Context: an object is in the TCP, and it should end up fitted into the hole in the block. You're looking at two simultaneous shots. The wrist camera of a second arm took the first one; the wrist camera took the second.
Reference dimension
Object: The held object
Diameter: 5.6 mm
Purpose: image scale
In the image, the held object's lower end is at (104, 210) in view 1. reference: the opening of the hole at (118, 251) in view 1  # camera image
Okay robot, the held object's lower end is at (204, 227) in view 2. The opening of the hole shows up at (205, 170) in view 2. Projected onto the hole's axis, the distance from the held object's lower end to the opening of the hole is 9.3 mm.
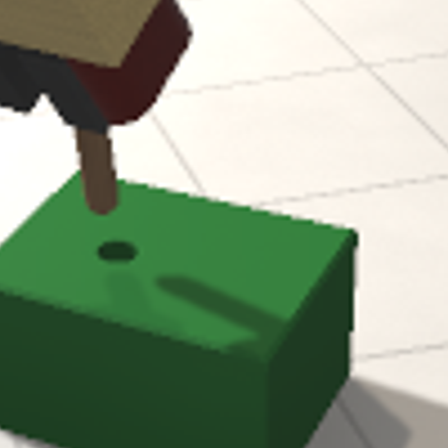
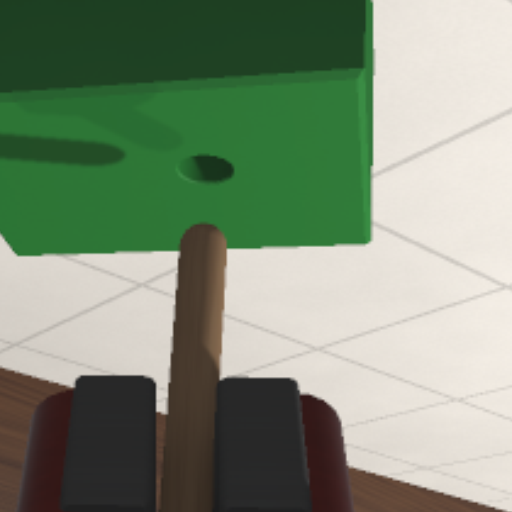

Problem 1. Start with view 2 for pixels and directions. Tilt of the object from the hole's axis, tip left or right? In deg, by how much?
0°
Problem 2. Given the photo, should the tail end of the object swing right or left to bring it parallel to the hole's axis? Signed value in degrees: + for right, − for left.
0
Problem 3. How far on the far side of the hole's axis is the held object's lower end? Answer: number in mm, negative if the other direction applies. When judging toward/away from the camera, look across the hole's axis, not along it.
-3.0
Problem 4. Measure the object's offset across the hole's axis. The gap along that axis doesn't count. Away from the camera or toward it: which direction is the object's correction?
Away from the camera.
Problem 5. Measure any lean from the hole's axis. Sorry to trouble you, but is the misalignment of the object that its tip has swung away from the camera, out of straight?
Yes
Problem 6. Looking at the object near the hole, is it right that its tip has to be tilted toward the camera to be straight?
Yes
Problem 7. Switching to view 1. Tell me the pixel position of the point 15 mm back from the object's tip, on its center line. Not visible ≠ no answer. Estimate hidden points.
(92, 137)
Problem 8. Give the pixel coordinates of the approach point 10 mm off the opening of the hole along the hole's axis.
(116, 199)
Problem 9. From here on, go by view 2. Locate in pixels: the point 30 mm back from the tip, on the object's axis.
(189, 460)
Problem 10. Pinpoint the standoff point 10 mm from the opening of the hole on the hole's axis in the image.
(200, 244)
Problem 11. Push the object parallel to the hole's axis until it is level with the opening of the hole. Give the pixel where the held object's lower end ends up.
(208, 157)
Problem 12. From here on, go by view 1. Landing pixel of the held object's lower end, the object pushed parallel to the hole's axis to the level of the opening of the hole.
(105, 258)
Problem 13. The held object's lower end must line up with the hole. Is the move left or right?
right
